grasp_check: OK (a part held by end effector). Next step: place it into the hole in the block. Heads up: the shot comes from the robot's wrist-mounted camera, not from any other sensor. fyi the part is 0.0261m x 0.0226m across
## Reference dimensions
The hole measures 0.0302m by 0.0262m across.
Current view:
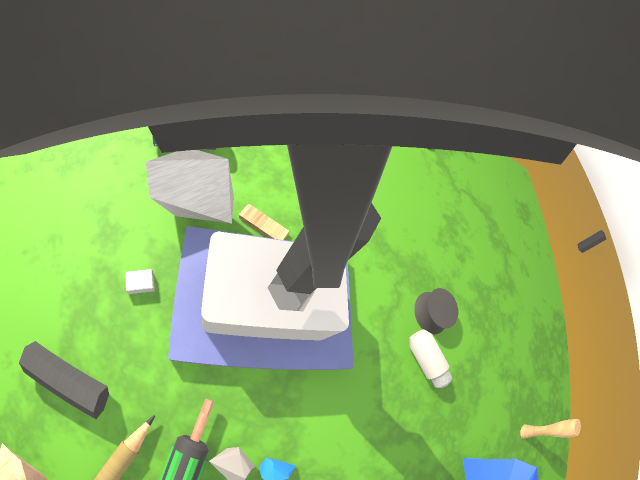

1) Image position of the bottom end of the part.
(299, 273)

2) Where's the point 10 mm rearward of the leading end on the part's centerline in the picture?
(304, 266)

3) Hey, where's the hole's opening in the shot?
(291, 290)

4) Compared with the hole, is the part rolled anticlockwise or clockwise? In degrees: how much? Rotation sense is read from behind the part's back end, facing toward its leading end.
2° clockwise

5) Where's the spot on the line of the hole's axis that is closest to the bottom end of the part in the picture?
(302, 277)

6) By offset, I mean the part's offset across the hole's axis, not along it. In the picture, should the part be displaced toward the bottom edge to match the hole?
Yes

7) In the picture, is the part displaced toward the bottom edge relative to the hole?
No

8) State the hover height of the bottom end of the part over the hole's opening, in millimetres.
23.4

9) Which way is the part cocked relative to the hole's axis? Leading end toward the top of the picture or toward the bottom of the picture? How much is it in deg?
0°

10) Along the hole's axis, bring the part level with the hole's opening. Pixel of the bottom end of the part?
(288, 286)
